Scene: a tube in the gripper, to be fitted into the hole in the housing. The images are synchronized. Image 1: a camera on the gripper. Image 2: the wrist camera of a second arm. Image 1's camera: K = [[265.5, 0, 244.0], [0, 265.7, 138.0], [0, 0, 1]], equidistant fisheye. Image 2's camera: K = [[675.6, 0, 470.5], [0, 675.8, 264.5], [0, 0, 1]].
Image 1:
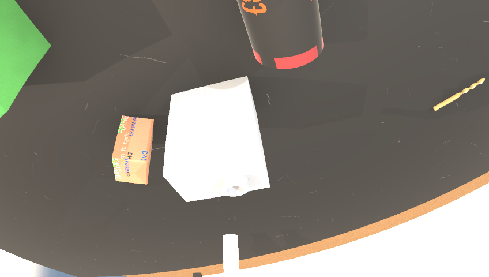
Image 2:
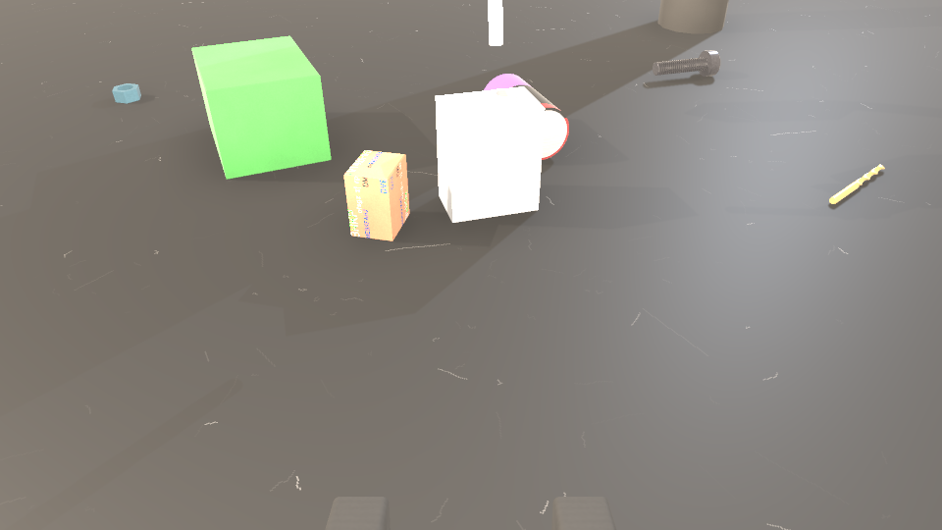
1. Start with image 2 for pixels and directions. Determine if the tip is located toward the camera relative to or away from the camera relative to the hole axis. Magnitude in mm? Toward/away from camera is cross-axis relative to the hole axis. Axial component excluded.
0.3 mm away
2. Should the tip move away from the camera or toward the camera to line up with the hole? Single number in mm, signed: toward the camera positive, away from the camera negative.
+0.3
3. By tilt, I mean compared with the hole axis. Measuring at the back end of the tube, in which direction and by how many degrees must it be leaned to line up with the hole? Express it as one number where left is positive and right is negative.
-3°
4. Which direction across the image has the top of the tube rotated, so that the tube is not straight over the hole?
Left
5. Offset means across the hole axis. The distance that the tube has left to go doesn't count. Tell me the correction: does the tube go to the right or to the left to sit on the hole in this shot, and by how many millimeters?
To the right, 4.3 millimeters
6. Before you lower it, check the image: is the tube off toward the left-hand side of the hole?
Yes
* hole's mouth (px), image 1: (235, 190)
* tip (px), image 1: (230, 236)
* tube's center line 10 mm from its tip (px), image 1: (231, 258)
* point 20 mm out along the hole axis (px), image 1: (239, 228)
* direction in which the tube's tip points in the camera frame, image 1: [-0.06, -0.77, 0.63]
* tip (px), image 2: (496, 43)
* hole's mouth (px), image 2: (504, 93)
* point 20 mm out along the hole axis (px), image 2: (505, 51)
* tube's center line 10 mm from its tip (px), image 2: (495, 21)
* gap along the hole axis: 23.5 mm
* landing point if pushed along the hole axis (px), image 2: (495, 92)
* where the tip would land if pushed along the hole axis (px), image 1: (226, 190)
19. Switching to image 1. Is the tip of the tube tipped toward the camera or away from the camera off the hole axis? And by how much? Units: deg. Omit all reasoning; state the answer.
0 deg
